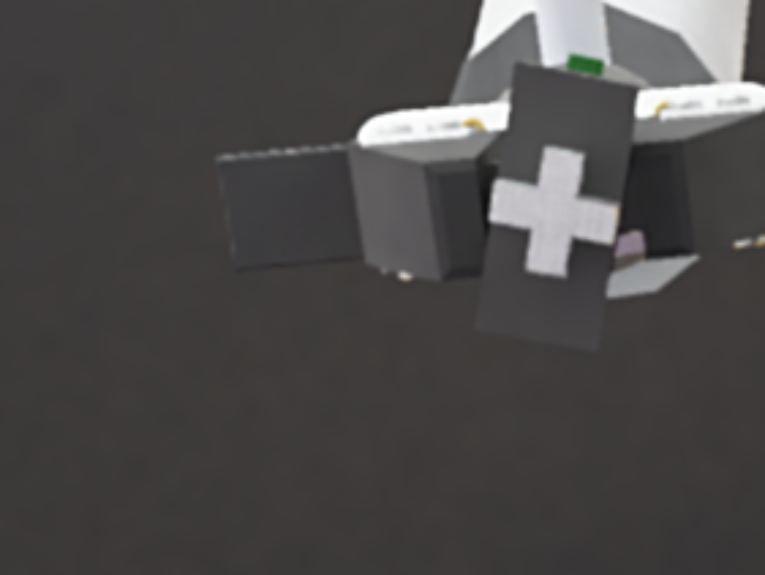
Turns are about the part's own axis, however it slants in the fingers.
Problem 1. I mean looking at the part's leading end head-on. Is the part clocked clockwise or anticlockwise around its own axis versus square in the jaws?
clockwise

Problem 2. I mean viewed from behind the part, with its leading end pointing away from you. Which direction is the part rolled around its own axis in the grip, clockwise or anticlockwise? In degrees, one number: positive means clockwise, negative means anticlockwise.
-16.3

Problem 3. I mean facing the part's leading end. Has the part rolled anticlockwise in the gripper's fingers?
no
